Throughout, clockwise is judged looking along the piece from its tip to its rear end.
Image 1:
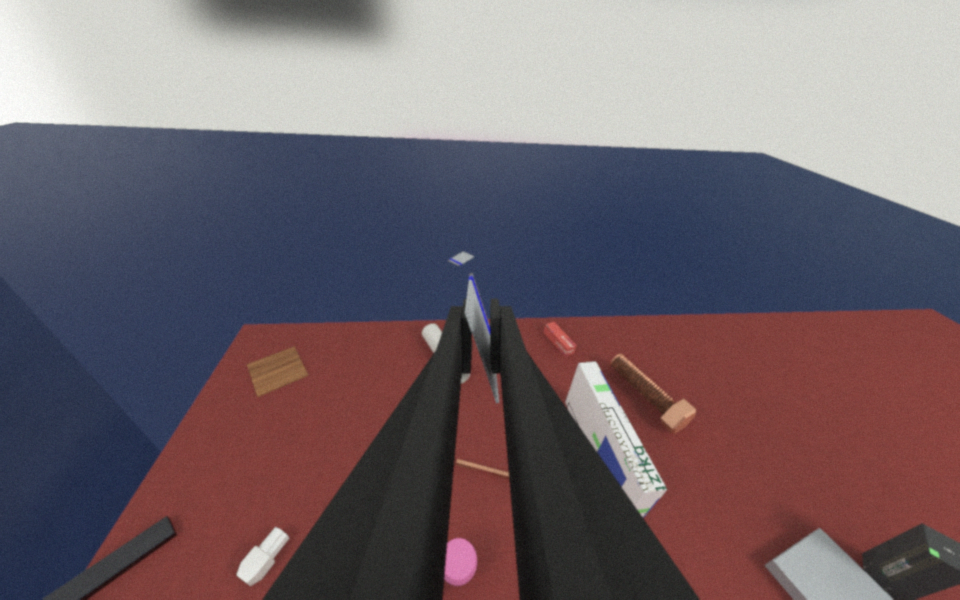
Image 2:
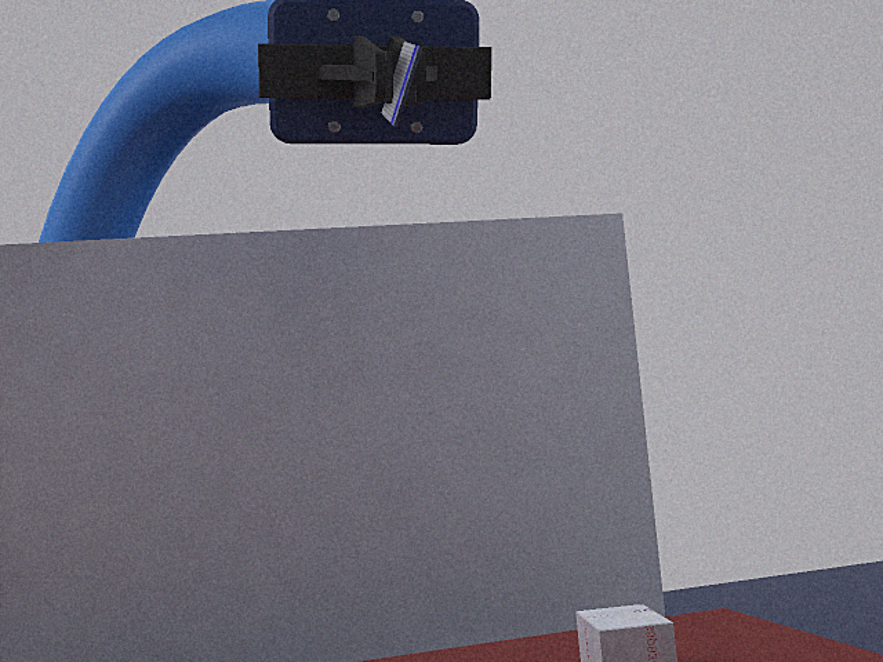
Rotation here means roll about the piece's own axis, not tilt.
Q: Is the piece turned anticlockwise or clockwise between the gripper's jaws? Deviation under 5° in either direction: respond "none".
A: Clockwise
